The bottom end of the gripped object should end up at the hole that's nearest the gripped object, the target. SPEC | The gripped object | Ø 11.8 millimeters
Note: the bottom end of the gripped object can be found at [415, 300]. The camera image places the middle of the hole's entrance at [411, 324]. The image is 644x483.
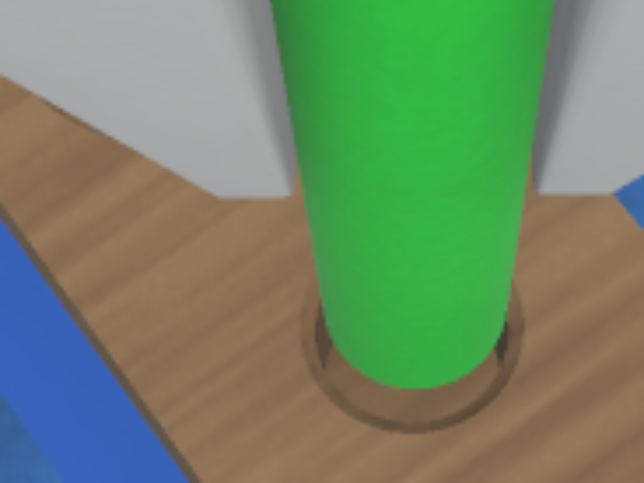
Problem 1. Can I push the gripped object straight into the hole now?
Yes. It's lined up and straight, so push it straight in.
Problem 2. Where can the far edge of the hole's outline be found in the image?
[410, 233]
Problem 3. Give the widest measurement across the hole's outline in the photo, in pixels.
195
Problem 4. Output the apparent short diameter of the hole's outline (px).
184
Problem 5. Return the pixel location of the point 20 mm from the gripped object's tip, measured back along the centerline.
[413, 176]
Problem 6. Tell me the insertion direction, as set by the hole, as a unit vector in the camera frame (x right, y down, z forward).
[0.03, 0.27, 0.96]
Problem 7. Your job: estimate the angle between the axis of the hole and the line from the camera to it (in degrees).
18
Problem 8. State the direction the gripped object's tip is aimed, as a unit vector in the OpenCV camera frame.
[0.03, 0.27, 0.96]
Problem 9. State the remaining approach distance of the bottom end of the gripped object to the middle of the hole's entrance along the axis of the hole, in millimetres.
5 mm
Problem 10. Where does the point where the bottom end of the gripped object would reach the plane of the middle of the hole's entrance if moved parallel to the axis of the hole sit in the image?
[415, 326]
